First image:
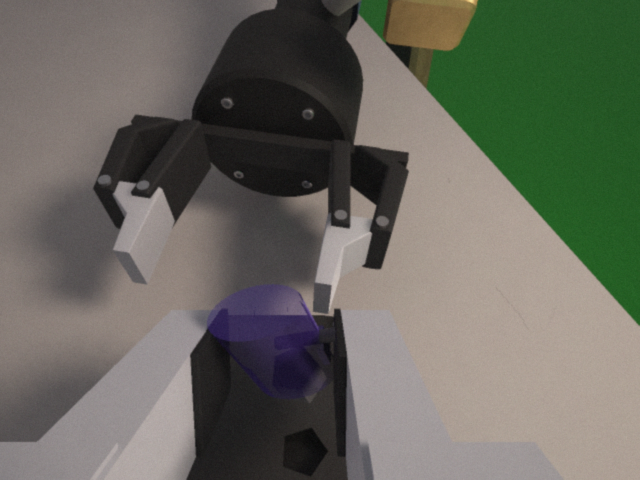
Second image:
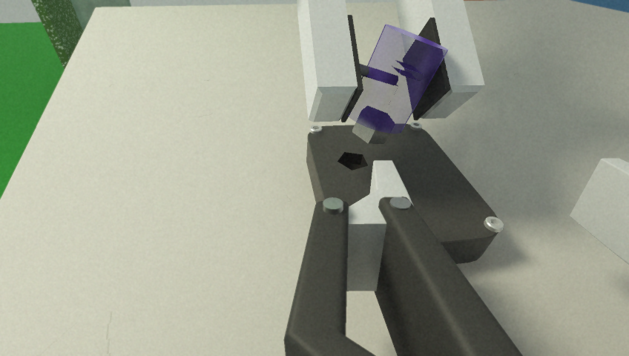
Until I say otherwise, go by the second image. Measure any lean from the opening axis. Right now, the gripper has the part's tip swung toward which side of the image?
Left

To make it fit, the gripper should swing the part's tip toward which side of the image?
Right

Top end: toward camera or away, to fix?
toward

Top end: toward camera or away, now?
away

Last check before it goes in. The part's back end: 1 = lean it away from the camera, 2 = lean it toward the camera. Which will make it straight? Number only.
2

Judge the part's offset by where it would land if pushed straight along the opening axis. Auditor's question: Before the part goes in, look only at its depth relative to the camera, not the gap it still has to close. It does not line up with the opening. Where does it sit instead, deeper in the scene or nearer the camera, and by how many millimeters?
Nearer the camera, 11 mm

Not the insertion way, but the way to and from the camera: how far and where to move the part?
11 mm farther from the camera

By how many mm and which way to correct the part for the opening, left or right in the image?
4 mm left

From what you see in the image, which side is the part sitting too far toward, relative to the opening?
The right

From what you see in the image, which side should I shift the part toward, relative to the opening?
The left
